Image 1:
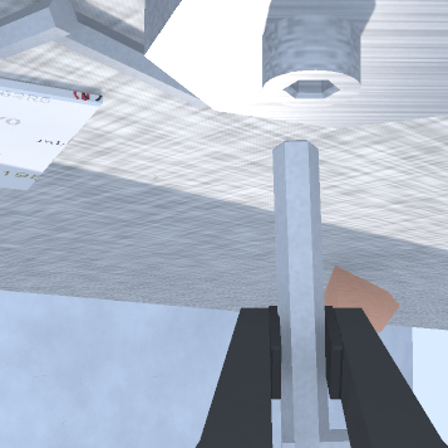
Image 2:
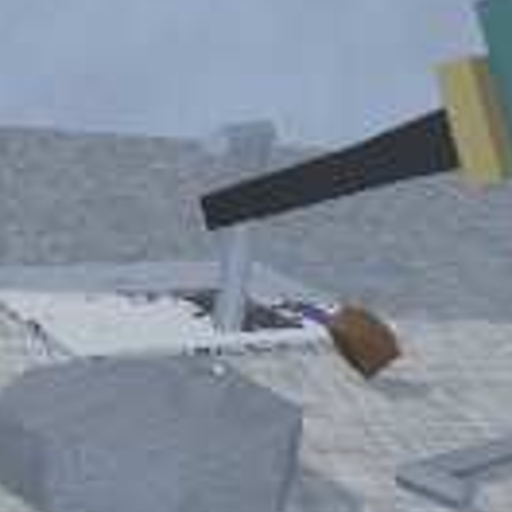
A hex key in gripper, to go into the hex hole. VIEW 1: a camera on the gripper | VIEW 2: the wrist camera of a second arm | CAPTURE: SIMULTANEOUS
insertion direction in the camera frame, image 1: [0.00, -1.00, 0.06]
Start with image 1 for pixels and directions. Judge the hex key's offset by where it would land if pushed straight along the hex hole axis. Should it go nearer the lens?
No
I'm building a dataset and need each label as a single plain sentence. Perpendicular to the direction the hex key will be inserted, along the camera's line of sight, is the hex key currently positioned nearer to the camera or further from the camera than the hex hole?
It is positioned nearer to the camera.
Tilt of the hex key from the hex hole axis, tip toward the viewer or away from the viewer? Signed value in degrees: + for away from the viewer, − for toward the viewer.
4
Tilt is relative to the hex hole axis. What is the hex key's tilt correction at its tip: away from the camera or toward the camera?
The tip needs 4° toward the camera.
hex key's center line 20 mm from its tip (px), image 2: (241, 232)
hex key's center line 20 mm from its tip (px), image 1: (300, 298)
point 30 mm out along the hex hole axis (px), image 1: (312, 313)
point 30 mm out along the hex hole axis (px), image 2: (220, 221)
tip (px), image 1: (295, 146)
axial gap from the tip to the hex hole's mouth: 8.4 mm
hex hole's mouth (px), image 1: (311, 89)
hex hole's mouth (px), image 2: (205, 369)
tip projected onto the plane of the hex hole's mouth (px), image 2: (221, 369)
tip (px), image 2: (226, 328)
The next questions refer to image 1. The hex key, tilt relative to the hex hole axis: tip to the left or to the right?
left
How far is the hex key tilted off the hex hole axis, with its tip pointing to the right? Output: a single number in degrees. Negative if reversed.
-2
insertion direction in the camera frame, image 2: [-0.13, 0.97, 0.20]
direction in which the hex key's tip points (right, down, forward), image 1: [-0.03, -0.99, 0.12]
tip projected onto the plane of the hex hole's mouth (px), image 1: (295, 82)
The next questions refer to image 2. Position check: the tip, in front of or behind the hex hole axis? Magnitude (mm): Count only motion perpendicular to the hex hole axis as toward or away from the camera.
behind, 0.7 mm
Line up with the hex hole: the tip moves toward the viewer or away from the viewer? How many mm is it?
toward, 0.7 mm
